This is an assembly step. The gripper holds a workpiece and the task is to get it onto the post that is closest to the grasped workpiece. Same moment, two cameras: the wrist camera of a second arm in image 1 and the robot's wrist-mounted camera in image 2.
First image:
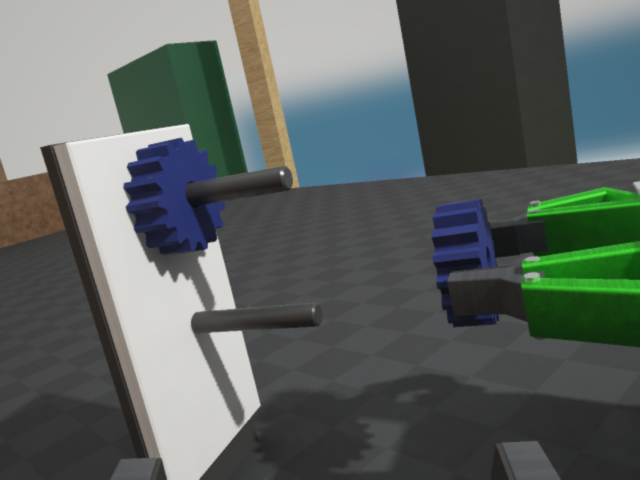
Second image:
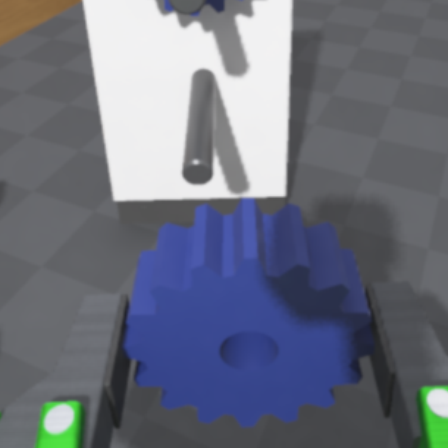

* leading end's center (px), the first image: (447, 265)
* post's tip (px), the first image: (318, 314)
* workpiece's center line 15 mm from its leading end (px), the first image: (485, 261)
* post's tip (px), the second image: (197, 174)
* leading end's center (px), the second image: (246, 285)
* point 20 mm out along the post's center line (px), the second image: (194, 219)
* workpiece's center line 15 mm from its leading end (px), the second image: (248, 345)
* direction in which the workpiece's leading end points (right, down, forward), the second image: [-0.01, -0.46, 0.89]
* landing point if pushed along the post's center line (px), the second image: (240, 142)
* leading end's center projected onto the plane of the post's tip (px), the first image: (323, 277)
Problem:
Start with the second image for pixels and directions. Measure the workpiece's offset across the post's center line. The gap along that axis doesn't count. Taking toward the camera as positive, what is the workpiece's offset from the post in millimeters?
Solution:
12.3 mm
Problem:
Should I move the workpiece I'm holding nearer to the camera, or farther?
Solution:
I should move it farther.
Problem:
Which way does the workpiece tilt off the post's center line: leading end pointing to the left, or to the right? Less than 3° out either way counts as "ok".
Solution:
ok
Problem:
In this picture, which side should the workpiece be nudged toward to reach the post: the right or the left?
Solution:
It should be nudged toward the left.
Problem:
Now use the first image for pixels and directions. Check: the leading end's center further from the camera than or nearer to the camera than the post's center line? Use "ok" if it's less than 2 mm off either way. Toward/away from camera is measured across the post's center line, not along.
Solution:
further
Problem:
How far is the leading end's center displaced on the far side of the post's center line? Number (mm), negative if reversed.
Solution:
+8.8
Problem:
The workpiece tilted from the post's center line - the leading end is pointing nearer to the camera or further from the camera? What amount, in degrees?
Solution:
further, 1°
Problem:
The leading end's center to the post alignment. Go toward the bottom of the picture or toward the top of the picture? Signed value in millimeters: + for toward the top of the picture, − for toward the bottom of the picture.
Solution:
-15.5
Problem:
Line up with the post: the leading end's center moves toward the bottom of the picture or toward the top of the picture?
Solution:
down
